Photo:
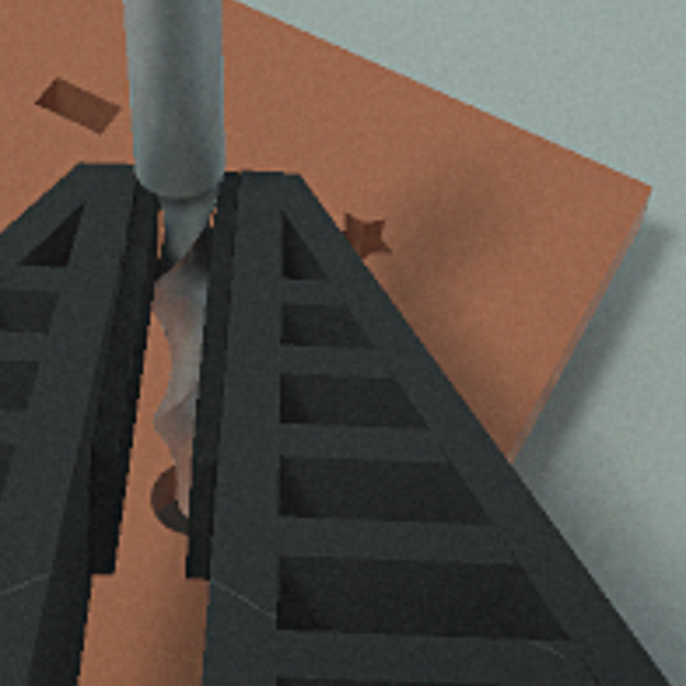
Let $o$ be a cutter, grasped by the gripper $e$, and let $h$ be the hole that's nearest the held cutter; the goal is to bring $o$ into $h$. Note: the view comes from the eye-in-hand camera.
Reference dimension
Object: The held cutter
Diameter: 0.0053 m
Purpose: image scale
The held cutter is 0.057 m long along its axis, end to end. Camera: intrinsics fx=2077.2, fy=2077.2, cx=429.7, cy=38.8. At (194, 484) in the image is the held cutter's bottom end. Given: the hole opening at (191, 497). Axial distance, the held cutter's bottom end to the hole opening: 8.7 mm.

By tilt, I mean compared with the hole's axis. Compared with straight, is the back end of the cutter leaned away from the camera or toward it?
Away from the camera
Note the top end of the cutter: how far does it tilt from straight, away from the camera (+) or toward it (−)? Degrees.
6°
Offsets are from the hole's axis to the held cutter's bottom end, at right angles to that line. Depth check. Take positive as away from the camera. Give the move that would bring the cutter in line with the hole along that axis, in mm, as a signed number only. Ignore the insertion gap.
+4
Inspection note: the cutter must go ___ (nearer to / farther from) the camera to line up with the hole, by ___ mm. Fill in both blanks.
Farther from, 4 mm
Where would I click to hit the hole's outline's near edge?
(190, 535)
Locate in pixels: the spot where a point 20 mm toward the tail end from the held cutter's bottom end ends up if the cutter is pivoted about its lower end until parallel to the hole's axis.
(200, 323)
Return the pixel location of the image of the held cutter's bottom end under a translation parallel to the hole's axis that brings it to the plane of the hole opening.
(192, 544)
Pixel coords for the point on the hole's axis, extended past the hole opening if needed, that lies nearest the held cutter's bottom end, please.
(193, 436)
